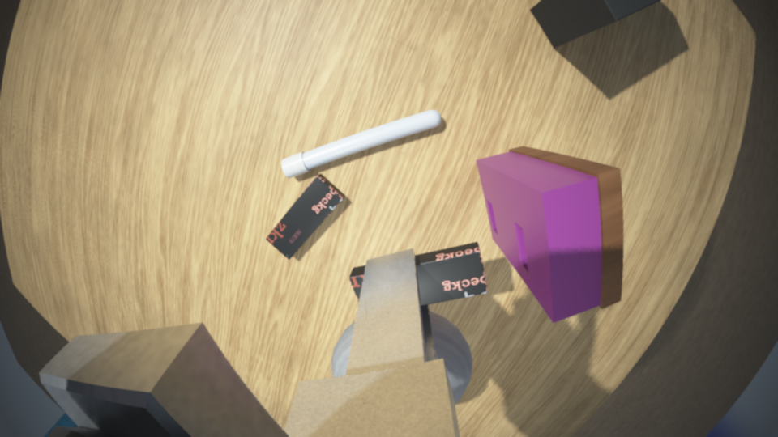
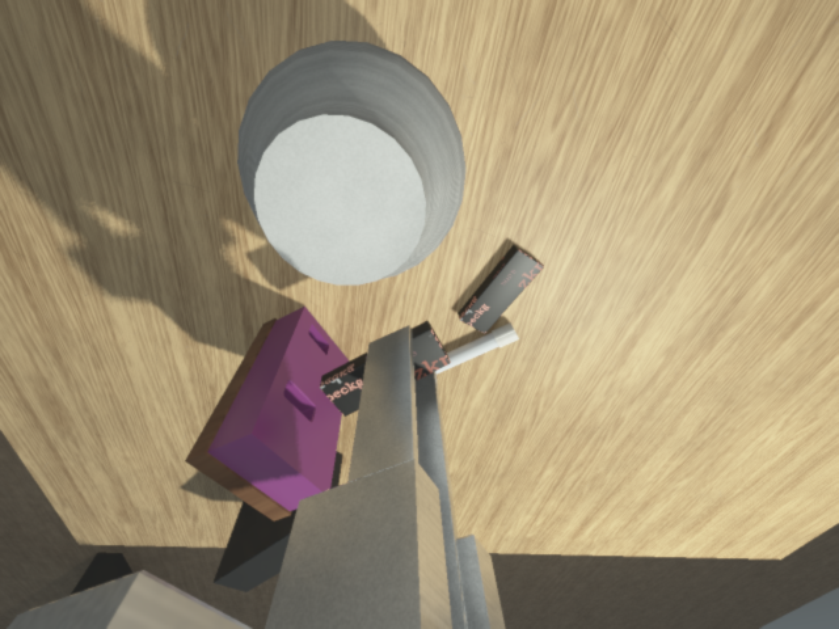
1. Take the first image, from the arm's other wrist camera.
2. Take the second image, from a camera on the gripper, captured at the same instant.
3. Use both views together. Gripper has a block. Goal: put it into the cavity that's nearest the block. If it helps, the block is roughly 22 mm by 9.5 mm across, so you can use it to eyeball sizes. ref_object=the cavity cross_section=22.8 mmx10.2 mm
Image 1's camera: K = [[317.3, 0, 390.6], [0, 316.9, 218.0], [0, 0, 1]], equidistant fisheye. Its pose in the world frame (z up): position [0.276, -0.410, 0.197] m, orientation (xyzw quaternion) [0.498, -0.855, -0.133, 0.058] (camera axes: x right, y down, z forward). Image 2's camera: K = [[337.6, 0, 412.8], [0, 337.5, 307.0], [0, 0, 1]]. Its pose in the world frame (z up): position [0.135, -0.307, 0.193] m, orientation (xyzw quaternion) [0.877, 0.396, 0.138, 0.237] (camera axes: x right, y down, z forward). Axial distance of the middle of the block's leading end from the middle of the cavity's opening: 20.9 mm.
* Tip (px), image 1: (483, 267)
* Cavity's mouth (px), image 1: (521, 248)
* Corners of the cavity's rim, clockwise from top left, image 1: (514, 222), (522, 229), (528, 274), (521, 265)
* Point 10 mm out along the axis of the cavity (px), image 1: (502, 254)
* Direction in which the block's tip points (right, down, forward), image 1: [0.95, -0.22, -0.22]
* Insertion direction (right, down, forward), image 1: [0.96, -0.26, -0.11]
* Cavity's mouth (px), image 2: (300, 401)
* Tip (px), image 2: (333, 396)
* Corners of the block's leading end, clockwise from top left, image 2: (321, 376), (345, 404), (344, 416), (319, 387)
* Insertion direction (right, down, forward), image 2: [-0.89, 0.41, 0.20]
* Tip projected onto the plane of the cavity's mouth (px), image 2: (297, 411)
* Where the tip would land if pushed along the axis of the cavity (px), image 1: (527, 254)
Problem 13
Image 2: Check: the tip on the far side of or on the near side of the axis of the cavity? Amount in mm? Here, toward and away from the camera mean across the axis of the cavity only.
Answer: Near side, 5 mm
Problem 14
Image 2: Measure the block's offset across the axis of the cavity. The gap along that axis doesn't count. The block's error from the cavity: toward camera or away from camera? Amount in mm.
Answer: Toward camera, 5 mm.
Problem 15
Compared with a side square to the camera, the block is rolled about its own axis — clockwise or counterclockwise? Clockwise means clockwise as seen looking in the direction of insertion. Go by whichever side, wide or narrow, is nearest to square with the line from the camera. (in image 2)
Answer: Counterclockwise
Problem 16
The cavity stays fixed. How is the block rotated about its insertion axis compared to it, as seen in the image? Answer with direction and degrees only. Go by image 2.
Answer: clockwise 3.3 degrees
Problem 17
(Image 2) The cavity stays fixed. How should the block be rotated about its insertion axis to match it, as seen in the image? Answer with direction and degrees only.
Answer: counterclockwise 3.3 degrees
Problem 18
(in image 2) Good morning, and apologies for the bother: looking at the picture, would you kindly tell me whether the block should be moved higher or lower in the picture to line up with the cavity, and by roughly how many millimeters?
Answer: Higher, by 4 mm
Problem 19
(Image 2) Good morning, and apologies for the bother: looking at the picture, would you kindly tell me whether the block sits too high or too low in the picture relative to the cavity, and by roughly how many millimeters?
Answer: Too low, by 4 mm
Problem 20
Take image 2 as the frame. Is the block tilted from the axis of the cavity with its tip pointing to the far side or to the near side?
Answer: Near side
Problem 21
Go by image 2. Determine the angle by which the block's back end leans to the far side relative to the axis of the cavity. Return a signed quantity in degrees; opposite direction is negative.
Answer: 5.2
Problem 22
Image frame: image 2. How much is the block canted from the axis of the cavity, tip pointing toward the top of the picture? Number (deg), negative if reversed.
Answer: -4.1
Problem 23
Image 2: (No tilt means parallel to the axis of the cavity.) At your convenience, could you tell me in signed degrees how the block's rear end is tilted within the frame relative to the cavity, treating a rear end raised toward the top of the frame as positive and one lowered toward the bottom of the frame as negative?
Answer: +4.1°
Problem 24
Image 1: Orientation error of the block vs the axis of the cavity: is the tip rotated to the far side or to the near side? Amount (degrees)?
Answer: Near side, 5.9 deg
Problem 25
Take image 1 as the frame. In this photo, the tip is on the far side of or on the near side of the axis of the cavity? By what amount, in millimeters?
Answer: Near side, 6 mm
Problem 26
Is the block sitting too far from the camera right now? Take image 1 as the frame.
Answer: No
